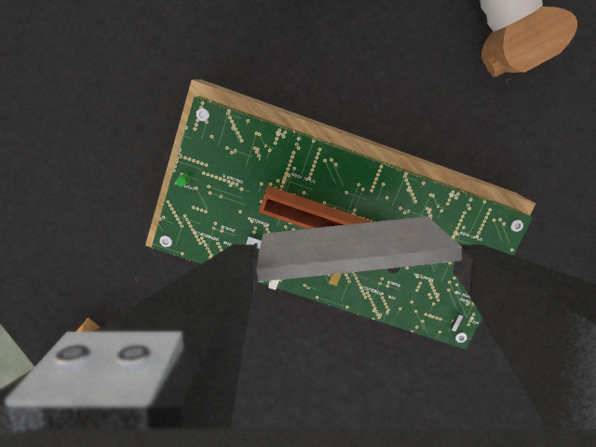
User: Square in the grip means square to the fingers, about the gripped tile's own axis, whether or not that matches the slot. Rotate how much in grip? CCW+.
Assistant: -6°
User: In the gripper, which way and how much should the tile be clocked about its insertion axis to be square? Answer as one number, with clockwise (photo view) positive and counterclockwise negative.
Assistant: 6°
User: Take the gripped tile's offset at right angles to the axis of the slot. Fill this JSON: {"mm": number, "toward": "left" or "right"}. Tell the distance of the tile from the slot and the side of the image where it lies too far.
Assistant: {"mm": 2, "toward": "right"}
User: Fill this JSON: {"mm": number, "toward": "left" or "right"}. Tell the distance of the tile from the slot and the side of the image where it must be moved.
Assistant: {"mm": 2, "toward": "left"}
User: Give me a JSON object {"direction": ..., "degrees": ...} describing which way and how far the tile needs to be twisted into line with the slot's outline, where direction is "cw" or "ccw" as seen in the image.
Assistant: {"direction": "cw", "degrees": 25}
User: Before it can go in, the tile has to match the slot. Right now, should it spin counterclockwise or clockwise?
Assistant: clockwise
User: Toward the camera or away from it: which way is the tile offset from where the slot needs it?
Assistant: Toward
